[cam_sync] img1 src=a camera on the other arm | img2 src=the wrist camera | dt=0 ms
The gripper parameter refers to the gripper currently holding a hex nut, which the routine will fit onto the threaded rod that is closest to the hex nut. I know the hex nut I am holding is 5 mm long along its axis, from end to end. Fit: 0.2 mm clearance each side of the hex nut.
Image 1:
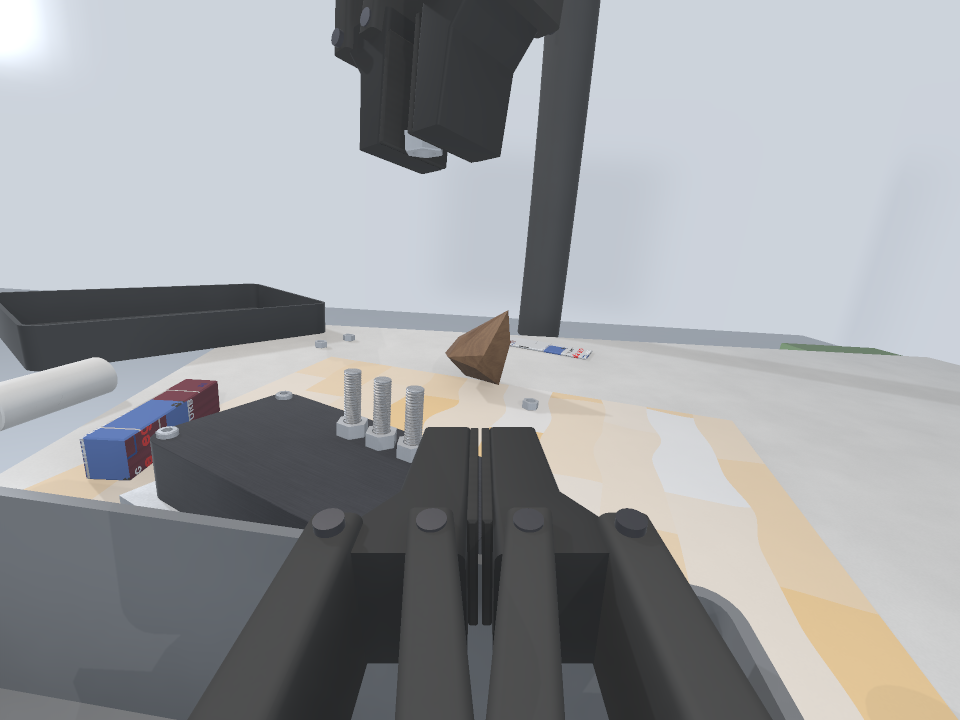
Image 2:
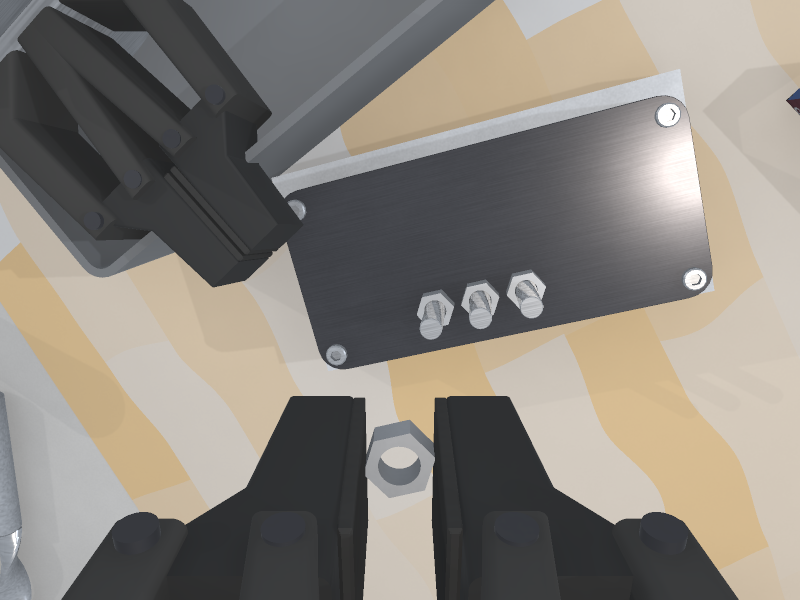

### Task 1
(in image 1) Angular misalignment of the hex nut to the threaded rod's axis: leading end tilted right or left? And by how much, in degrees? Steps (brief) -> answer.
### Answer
Leading end at (424, 153)
10 mm back along its center line: (423, 113)
If it were straight, that would be at (426, 113)
The difference has a component of 2.8 px left
At about 3.77 px/mm, that's 2.8 / 3.77 = 0.7 mm
Its tail end leans asin(0.7 / 10) = 4° that way, so its leading end points right
Final answer: right, 4°
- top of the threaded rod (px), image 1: (415, 388)
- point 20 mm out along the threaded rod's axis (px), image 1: (418, 326)
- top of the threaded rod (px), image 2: (430, 329)
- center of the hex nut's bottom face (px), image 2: (399, 450)
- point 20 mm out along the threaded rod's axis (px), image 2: (424, 354)
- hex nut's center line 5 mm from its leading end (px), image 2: (399, 465)
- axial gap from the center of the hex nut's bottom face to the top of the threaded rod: 68.6 mm
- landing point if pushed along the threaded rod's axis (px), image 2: (430, 327)
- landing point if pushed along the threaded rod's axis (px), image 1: (413, 388)

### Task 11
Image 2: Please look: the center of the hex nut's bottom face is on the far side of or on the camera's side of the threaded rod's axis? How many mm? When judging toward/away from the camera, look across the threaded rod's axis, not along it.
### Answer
camera's side, 0.6 mm

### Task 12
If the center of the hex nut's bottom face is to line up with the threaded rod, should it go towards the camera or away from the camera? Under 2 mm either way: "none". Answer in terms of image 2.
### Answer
none
